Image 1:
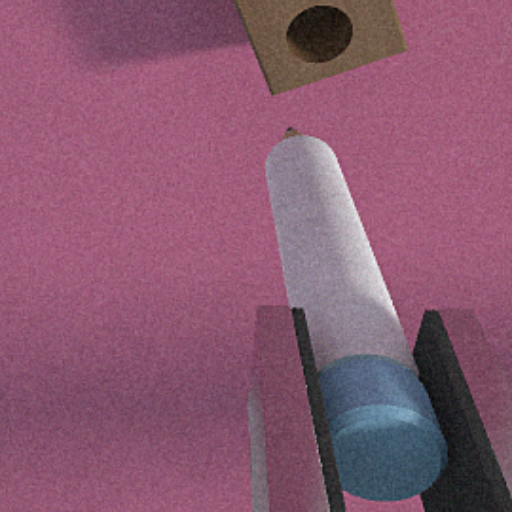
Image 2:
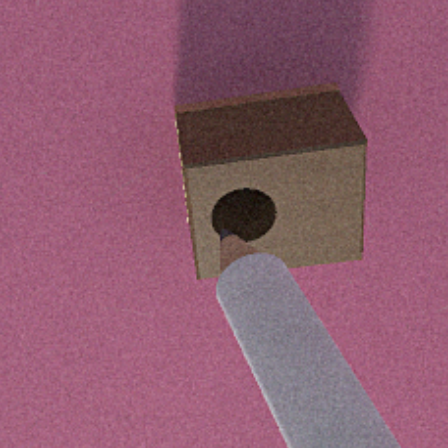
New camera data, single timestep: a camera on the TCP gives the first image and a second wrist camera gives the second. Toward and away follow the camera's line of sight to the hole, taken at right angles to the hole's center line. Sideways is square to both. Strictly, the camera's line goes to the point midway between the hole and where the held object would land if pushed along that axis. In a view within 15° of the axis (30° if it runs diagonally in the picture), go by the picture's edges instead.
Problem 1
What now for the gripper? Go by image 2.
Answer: Swing the held component's rear end 10 degrees left, pivoting on its leading end. Shift the held component 5.4 mm right and 14.9 mm farther from the camera. Then guide it straight in.
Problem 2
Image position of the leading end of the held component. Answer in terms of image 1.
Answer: x=290, y=130
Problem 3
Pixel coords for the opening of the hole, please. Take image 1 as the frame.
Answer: x=319, y=34
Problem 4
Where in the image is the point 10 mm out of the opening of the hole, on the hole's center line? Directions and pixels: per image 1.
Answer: x=327, y=53
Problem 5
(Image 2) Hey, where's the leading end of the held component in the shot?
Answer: x=223, y=231
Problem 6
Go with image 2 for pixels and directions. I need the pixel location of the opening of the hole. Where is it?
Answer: x=243, y=216
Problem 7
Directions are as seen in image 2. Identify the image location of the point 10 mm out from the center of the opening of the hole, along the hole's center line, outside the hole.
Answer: x=249, y=238
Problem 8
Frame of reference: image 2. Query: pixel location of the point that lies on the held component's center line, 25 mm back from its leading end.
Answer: x=262, y=302
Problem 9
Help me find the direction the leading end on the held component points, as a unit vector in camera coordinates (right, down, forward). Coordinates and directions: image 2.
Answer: [-0.18, -0.55, 0.81]
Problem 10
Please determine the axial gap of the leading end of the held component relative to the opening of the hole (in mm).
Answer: 26.2
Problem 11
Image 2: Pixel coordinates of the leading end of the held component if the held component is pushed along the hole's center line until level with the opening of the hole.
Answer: x=211, y=172
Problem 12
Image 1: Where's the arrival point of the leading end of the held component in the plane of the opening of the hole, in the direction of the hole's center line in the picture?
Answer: x=274, y=75
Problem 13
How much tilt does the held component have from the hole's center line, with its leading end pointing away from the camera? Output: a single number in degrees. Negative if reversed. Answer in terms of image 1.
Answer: 11
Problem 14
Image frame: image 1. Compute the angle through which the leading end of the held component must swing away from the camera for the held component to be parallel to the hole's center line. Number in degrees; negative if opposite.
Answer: -11
